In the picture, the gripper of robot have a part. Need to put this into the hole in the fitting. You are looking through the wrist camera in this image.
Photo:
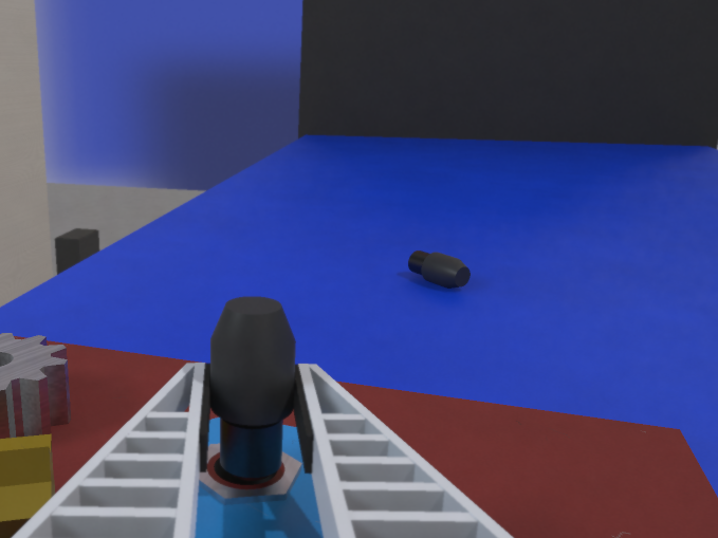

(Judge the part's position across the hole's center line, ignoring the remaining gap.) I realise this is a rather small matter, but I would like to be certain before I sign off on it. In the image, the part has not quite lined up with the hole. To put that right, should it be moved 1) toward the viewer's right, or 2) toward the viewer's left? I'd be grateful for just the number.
2
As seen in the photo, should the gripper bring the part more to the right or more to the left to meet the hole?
It should bring it more to the left.
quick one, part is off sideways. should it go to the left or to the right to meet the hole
to the left
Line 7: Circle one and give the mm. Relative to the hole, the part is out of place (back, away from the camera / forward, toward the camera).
Forward, toward the camera, 3.3 mm
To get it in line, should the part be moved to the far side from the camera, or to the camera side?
To the far side from the camera, 3.3 mm.
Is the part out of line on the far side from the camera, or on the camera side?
On the camera side, 3.3 mm.
